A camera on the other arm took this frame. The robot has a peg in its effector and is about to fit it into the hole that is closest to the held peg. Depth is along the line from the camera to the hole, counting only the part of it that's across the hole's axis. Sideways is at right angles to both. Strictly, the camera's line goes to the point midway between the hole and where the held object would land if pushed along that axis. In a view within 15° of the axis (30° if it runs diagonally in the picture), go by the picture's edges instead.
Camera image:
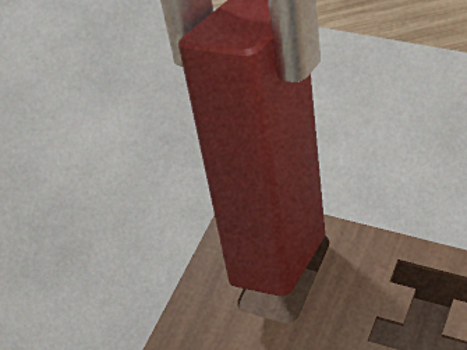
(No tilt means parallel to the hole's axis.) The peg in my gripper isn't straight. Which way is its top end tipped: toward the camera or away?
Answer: Away from the camera.
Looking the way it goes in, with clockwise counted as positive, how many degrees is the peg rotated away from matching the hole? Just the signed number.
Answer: -2
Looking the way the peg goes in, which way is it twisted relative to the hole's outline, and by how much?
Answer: Counterclockwise, 2°
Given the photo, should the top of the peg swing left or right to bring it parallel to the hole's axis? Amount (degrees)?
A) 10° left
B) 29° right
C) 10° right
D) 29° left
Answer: A
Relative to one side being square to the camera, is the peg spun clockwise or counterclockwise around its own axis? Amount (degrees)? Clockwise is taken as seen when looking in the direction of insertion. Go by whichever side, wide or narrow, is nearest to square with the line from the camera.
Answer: 29° clockwise
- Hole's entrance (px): (284, 272)
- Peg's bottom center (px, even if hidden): (279, 258)
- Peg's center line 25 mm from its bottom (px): (270, 201)
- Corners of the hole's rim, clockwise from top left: (275, 222), (332, 237), (294, 326), (233, 308)
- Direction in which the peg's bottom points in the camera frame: [0.00, 0.76, 0.65]
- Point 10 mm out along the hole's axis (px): (279, 258)
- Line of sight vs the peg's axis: 50°
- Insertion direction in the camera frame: [0.05, 0.50, 0.87]
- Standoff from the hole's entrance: 10 mm
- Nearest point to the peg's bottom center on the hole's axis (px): (279, 258)
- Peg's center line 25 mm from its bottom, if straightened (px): (264, 220)
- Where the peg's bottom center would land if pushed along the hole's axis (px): (284, 272)
